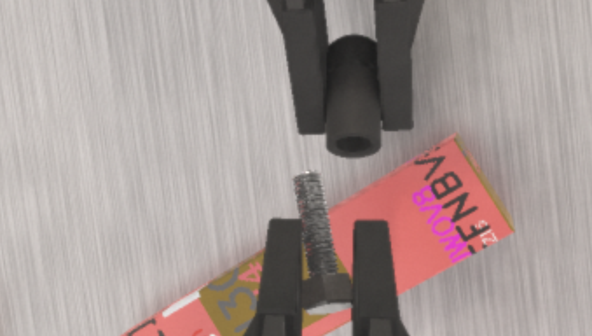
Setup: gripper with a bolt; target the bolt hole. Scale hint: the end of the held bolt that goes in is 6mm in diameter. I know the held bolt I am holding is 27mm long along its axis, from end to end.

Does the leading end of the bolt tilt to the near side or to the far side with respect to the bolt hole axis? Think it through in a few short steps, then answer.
Leading end at (306, 175)
20 mm back along its center line: (323, 273)
If it were straight, that would be at (304, 272)
The difference has a component of 2.9 px to the far side
At about 1.7 px/mm, that's 2.9 / 1.7 = 1.7 mm
Its rear end leans asin(1.7 / 20) = 5° that way, so its leading end points to the near side
So: Near side
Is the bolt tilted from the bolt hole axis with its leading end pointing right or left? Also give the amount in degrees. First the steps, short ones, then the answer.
Leading end at (306, 175)
20 mm back along its center line: (323, 273)
If it were straight, that would be at (304, 272)
The difference has a component of 18.9 px right
At about 5.35 px/mm, that's 18.9 / 5.35 = 3.5 mm
Its rear end leans asin(3.5 / 20) = 10° that way, so its leading end points left
So: 10 deg left
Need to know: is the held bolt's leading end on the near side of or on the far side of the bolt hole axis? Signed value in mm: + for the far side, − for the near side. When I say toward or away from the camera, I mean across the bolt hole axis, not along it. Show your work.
Leading end at (306, 175), bolt hole at (353, 146)
Gap along the axis ≈ 8.1 mm
Pushed straight in, it lands at (307, 139)
Its miss has a component of 6.4 px to the near side
Scale that way ≈ 2.29 px/mm
Offset = 6.4 / 2.29 = 2.8 mm
So: -2.8
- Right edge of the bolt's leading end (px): (321, 173)
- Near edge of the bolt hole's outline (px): (354, 137)
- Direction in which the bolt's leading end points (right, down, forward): [-0.12, -0.93, 0.35]
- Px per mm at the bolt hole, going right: 5.0
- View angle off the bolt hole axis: 63 deg
